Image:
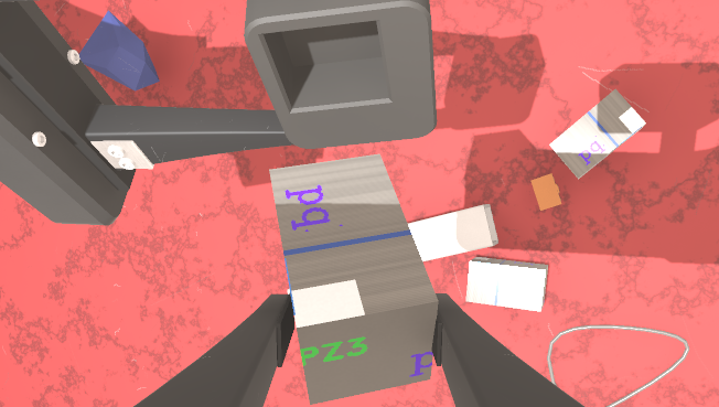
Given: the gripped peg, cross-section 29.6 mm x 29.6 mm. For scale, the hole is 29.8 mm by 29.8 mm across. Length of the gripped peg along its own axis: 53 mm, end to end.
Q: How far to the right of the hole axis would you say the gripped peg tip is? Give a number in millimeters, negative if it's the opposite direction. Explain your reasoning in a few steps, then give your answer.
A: Tip at (329,204), hole at (330,71)
Gap along the axis ≈ 33.6 mm
Pushed straight in, it lands at (329,109)
Its miss has a component of 1.2 px to the left
Scale that way ≈ 3.42 px/mm
Offset = 1.2 / 3.42 = 0.4 mm
Final answer: -0.4

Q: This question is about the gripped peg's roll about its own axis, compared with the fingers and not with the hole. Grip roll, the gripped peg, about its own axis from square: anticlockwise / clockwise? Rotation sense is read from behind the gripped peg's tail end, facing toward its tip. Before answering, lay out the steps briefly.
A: Across its tip, its midline runs from (276,212) to (380,196)
Square in the fingers, that would run from (276,211) to (380,197)
So it's rolled about 2° anticlockwise
Final answer: anticlockwise

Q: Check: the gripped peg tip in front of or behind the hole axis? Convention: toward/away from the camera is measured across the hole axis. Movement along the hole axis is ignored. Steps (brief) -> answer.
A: Tip at (329,204), hole at (330,71)
Gap along the axis ≈ 33.6 mm
Pushed straight in, it lands at (329,109)
Its miss has a component of 38.7 px away from the viewer
Scale that way ≈ 2.34 px/mm
Offset = 38.7 / 2.34 = 16.5 mm
Final answer: behind

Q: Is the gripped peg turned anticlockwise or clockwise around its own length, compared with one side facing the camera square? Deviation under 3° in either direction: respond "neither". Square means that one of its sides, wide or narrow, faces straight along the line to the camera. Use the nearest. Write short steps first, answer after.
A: Across its tip, its midline runs from (276,212) to (380,196)
Square to the camera, that would run from (278,217) to (379,191)
So it's rolled about 8° clockwise
Final answer: clockwise

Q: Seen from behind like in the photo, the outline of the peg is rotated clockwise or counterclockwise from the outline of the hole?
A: clockwise

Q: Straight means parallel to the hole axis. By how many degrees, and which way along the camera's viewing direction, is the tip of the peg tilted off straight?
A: 19° away from the camera

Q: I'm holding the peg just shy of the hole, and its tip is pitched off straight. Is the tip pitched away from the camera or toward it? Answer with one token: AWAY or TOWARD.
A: AWAY

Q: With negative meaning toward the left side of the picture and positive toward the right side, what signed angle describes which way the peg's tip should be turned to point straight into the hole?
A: +10°

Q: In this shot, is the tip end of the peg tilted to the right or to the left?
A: It's tilted to the left.

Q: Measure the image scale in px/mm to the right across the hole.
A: 3.6

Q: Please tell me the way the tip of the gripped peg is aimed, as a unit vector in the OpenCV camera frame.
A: [-0.24, -0.70, 0.67]

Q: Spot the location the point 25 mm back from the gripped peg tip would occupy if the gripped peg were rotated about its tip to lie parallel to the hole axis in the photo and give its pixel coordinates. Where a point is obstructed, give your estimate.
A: (329,286)
